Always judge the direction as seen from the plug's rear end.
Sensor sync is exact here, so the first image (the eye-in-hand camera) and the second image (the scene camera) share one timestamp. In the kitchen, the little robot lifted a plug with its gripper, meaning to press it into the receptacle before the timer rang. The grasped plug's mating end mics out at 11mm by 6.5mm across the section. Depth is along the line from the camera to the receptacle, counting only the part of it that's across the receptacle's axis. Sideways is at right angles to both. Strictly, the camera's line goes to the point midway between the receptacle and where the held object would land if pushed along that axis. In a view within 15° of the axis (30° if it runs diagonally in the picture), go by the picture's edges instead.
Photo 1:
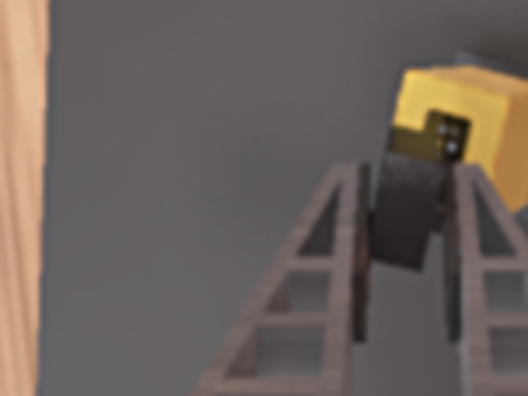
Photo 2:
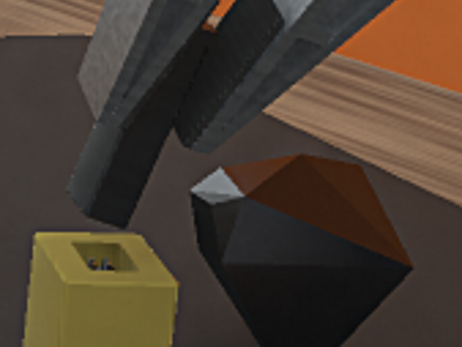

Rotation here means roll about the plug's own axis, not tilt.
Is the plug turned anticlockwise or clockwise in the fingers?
clockwise
